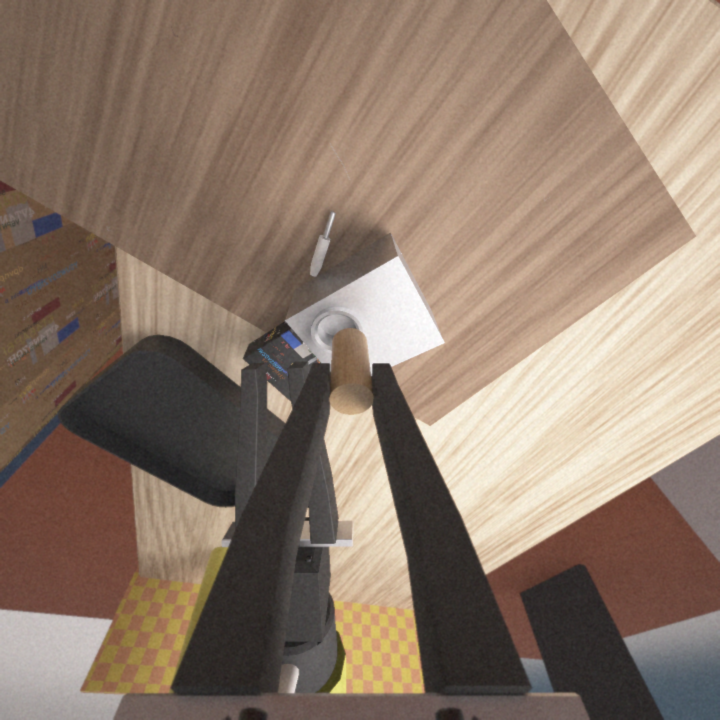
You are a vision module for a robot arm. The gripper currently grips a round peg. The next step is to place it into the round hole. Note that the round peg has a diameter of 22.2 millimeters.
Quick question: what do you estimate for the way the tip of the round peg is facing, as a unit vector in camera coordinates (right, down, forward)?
[-0.02, -0.60, 0.80]

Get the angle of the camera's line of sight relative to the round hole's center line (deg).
33.8

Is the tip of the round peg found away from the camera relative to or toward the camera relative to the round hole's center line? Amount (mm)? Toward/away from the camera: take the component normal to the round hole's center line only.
1.6 mm toward

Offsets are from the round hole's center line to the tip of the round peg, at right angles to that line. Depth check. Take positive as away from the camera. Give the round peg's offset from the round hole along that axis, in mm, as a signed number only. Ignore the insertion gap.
-1.6

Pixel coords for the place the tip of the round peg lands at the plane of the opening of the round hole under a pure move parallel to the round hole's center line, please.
(349, 331)

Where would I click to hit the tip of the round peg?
(349, 343)

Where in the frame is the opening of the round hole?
(337, 333)

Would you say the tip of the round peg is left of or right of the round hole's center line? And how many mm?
8.4 mm right

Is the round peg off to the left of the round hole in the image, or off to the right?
It's off to the right.

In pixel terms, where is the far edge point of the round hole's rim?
(336, 349)
